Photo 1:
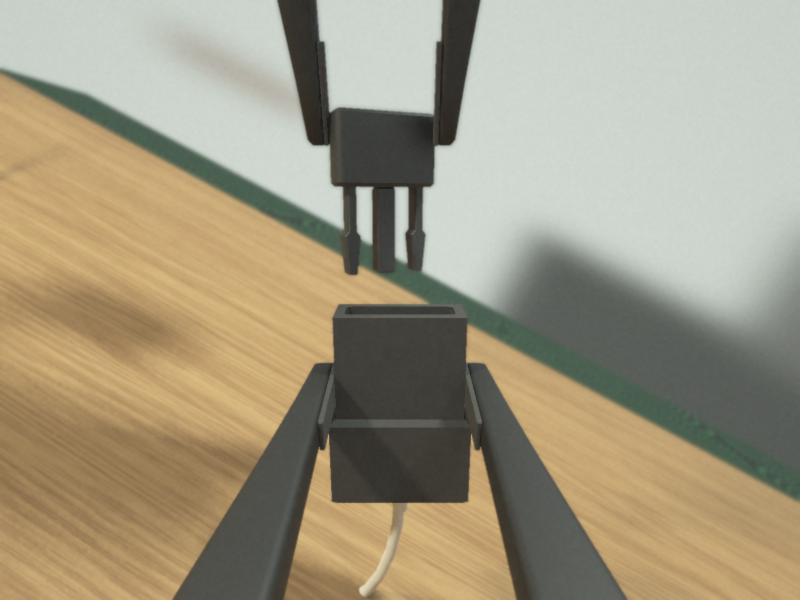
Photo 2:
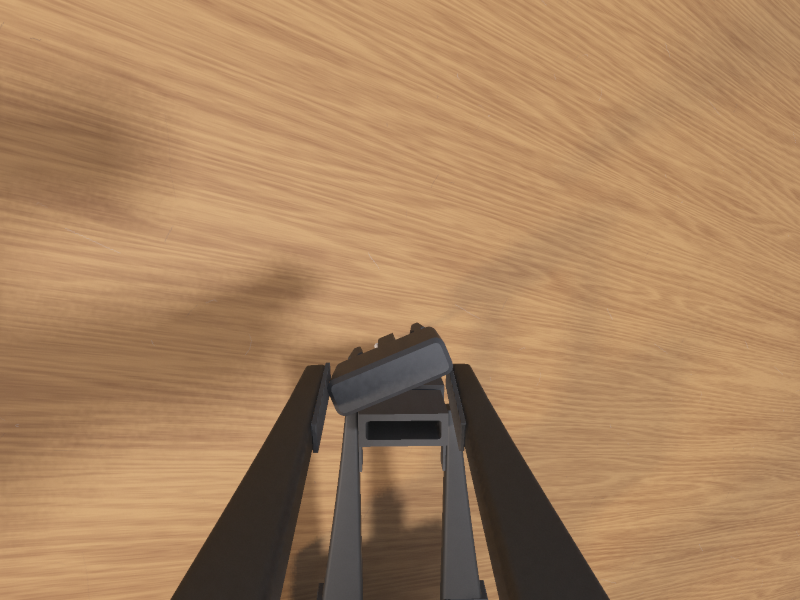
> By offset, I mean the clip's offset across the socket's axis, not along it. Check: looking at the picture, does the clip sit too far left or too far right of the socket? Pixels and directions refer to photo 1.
Too far left
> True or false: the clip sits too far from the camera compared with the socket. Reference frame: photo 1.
True
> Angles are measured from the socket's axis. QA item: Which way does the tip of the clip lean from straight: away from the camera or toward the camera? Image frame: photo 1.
The tip leans 2° toward the camera.
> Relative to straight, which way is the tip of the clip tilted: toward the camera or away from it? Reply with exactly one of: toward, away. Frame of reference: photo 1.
toward
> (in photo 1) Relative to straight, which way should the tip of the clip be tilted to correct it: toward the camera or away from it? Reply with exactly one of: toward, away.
away
